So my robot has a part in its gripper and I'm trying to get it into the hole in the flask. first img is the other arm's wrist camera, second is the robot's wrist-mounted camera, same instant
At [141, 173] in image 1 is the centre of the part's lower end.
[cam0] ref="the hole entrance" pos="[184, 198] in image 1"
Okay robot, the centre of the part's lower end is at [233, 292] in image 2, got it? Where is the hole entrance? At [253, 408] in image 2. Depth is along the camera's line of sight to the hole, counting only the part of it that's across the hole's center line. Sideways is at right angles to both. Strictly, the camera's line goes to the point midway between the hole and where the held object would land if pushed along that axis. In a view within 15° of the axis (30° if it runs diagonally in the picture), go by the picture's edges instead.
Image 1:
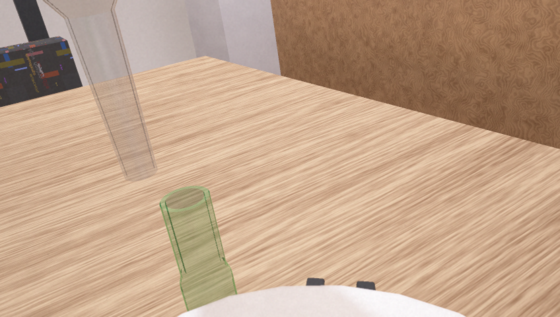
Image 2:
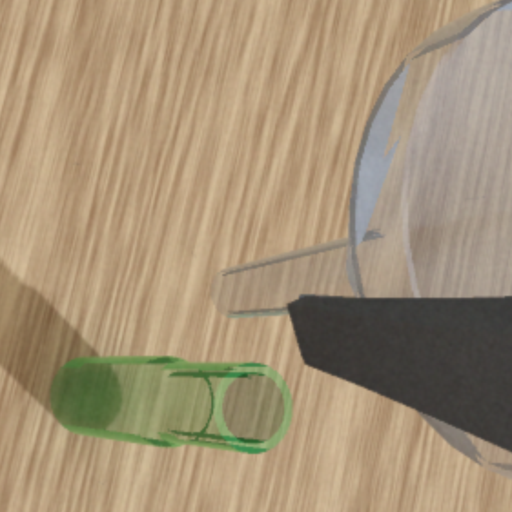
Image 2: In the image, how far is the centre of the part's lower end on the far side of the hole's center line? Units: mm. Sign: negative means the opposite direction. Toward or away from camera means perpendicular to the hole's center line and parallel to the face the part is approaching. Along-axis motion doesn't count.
-20.7

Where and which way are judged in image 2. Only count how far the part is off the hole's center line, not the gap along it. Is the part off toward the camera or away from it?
toward

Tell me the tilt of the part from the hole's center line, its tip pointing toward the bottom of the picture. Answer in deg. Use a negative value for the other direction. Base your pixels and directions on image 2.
1.4

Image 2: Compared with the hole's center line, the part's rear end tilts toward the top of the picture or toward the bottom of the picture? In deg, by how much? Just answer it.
1.4 degrees up

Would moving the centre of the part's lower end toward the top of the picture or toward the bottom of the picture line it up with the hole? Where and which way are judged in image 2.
Down

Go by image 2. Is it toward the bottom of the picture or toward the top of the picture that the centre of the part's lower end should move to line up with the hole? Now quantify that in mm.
24.2 mm down

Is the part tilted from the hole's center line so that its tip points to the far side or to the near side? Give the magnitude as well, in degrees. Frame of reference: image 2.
1.4 degrees to the far side

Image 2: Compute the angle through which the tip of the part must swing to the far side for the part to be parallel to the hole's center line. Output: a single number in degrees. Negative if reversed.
-1.4
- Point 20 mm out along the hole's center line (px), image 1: [172, 153]
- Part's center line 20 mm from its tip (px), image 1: [121, 112]
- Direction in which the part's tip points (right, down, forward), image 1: [0.14, 0.88, 0.45]
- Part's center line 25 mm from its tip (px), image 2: [302, 281]
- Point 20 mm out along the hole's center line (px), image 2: [304, 411]
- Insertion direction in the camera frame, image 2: [-0.36, 0.09, 0.93]
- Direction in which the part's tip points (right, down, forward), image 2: [-0.34, 0.12, 0.93]
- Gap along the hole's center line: 27.9 mm
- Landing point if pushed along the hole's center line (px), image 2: [168, 299]
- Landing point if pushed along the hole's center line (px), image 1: [163, 246]

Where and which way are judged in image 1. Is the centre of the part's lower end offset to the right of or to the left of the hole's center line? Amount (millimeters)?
11.8 mm left

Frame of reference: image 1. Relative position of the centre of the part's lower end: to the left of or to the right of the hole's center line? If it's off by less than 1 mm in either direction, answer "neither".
Left

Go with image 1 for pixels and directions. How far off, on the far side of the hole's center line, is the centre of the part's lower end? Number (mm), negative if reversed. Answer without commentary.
-29.5
